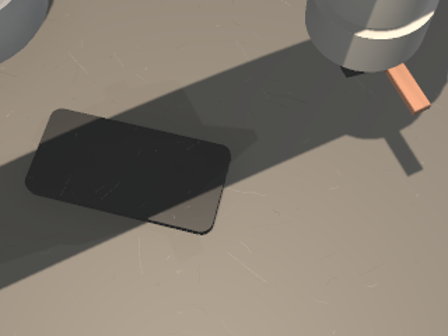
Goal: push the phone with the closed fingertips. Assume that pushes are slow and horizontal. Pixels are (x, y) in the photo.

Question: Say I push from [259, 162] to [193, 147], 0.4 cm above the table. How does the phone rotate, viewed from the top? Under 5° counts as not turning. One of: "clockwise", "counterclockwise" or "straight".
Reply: counterclockwise
